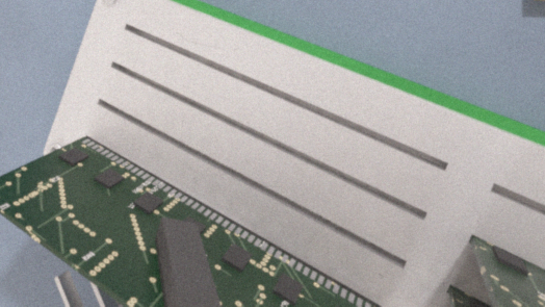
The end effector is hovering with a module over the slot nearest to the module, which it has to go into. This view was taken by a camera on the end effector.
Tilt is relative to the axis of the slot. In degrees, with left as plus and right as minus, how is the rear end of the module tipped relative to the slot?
+4°
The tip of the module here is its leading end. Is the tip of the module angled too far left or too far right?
Too far right
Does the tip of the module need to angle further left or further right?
Further left
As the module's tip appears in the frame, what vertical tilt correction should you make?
Tip tilted down
